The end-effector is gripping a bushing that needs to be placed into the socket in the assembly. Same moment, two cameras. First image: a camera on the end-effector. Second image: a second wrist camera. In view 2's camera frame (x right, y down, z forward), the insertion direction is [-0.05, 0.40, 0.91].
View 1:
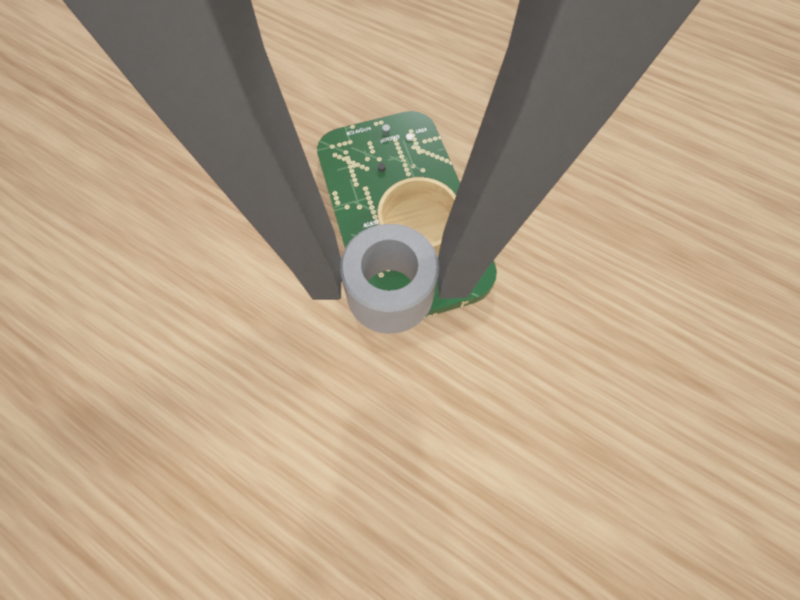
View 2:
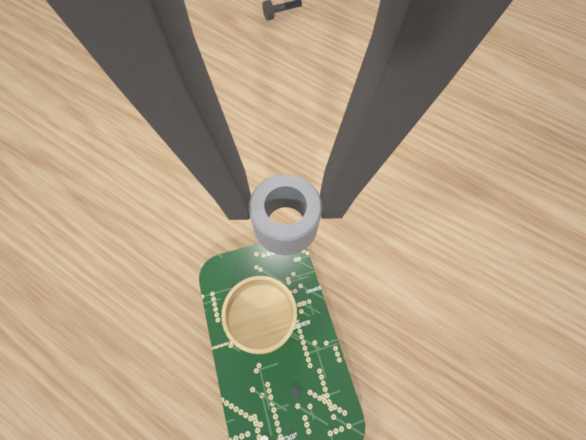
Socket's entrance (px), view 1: x=419, y=211
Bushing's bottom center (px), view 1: x=390, y=292
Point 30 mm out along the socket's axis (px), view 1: x=421, y=157
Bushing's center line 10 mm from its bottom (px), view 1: x=389, y=279
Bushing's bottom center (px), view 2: x=285, y=224
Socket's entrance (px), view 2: x=259, y=312
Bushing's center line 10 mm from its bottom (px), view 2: x=285, y=215
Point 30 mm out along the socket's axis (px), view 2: x=255, y=300
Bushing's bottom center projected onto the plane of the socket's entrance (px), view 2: x=285, y=231
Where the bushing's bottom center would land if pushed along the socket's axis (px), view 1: x=390, y=302
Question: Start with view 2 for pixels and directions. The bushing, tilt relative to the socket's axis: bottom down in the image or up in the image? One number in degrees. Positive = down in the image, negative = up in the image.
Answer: -1
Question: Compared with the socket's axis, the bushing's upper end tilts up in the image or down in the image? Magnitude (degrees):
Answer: 1° down
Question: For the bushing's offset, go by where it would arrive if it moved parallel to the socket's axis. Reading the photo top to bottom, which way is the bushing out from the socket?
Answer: Toward the top
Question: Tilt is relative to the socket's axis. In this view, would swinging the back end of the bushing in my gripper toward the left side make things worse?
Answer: Yes
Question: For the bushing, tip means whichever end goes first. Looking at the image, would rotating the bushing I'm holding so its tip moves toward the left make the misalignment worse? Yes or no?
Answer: No
